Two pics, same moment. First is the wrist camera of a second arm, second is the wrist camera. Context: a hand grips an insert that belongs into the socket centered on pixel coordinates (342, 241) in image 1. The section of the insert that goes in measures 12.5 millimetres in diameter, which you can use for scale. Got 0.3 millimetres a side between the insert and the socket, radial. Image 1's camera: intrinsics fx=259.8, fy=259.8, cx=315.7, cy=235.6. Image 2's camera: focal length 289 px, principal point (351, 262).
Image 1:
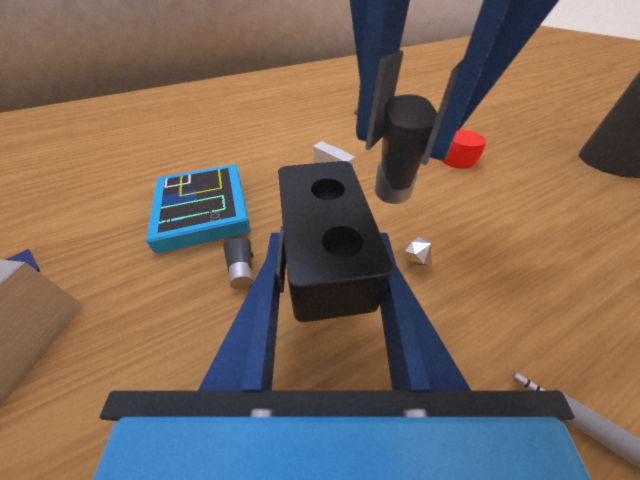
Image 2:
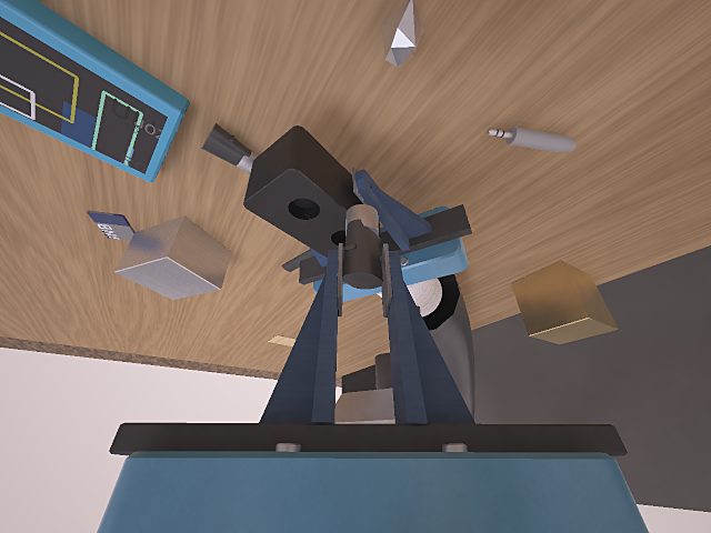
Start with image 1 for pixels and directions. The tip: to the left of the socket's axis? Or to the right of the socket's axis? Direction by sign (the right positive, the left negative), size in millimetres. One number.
12.8
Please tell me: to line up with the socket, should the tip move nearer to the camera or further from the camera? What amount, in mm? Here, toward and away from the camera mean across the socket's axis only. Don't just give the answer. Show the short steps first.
Image 1: tip at (392, 191), socket at (342, 241)
Image 2: tip at (361, 213), socket at (344, 238)
Let g be the gap along the axis, d the offset away from image 1's camera, and s the offset to the right in image 1
s ≈ 12.8 mm
In image 1 it looks 18.9 mm out along the axis: 0.64 g + 0.76 d - 0.09 s = 18.9
In image 2 it looks -9.7 mm out along the axis: 0.81 g - 0.57 d - 0.15 s = -9.7
Solving: g = 5.6 mm, d = 21.6 mm
Answer: 21.6 mm nearer
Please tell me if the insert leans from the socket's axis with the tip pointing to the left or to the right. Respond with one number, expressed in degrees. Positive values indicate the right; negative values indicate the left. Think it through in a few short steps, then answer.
Tip at (392, 191)
20 mm back along its center line: (404, 139)
If it were straight, that would be at (408, 136)
The difference has a component of 3.4 px to the left
At about 3.64 px/mm, that's 3.4 / 3.64 = 0.9 mm
Its back end leans asin(0.9 / 20) = 3° that way, so its tip points to the right
Answer: 3
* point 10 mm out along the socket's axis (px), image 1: (344, 218)
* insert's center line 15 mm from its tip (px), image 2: (362, 247)
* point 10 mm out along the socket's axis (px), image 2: (344, 256)
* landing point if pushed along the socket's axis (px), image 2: (361, 202)
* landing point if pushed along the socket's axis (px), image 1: (389, 203)
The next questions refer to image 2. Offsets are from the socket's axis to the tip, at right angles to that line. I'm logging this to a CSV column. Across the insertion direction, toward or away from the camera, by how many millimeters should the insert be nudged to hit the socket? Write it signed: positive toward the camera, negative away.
-24.0
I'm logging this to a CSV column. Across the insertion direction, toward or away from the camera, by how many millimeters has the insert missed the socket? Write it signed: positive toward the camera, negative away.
24.0
